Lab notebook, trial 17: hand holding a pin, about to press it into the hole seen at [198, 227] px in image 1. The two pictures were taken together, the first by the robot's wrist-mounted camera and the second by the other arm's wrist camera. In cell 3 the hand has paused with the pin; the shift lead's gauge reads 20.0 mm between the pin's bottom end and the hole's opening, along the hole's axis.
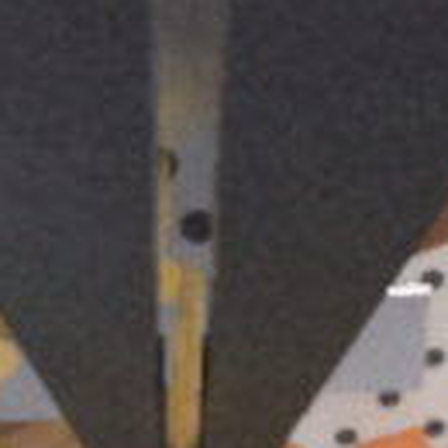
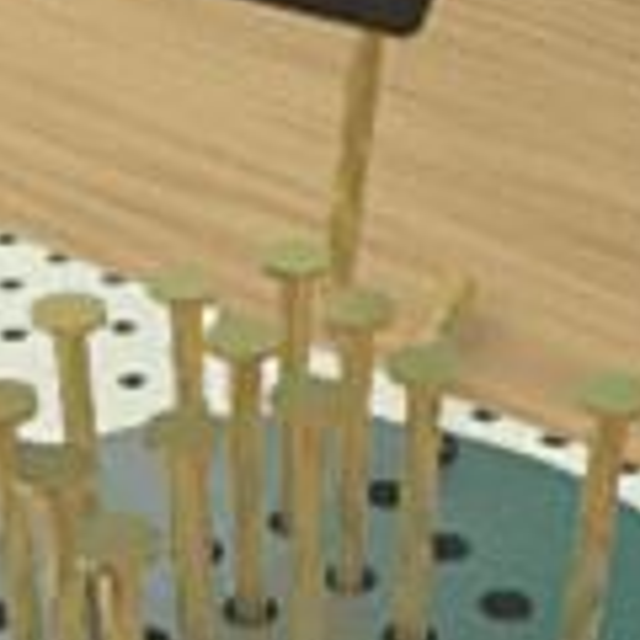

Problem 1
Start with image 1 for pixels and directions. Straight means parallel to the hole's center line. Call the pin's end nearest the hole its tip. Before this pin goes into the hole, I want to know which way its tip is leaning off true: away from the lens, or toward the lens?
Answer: Toward the lens

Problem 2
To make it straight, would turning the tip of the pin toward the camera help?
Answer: No

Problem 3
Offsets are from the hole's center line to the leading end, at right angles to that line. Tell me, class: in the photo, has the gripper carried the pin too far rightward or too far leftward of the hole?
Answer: It has carried it too far leftward.

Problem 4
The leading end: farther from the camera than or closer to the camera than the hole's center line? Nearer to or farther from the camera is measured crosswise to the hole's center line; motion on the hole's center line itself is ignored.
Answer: Closer

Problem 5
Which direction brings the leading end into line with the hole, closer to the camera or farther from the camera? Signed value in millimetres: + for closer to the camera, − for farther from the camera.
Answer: -7.2

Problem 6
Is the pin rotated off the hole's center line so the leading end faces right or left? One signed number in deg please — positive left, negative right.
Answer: -1
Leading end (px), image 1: [190, 256]
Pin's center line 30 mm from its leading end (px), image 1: [183, 410]
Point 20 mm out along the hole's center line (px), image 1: [198, 298]
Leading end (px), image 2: [329, 343]
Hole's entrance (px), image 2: [386, 494]
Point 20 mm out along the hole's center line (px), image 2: [393, 339]
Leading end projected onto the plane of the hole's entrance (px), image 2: [326, 499]
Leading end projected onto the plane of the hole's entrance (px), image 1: [190, 187]
